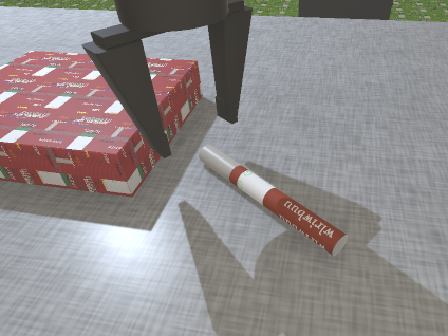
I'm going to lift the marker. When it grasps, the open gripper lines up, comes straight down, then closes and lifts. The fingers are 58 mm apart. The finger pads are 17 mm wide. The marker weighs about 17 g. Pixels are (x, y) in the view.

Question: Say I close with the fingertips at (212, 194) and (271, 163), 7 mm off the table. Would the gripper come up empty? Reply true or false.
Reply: false
